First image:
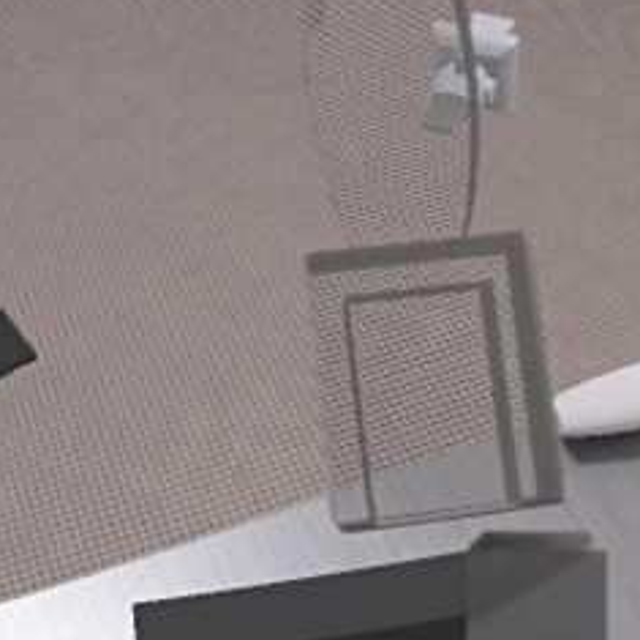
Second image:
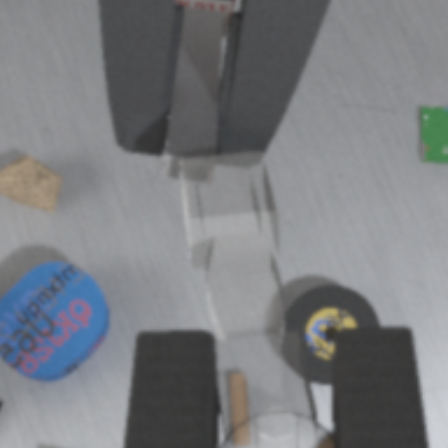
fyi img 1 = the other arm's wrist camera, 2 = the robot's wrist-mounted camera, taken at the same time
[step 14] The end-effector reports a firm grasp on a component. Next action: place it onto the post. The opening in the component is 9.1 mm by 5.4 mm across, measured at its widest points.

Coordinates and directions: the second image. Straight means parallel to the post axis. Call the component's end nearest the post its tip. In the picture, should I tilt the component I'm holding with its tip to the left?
No
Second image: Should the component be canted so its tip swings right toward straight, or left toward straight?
Right
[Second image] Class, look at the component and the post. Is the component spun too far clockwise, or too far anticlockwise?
anticlockwise
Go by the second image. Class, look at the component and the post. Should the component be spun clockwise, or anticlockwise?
clockwise
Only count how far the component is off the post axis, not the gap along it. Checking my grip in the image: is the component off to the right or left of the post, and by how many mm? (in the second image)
Right, 5.8 mm
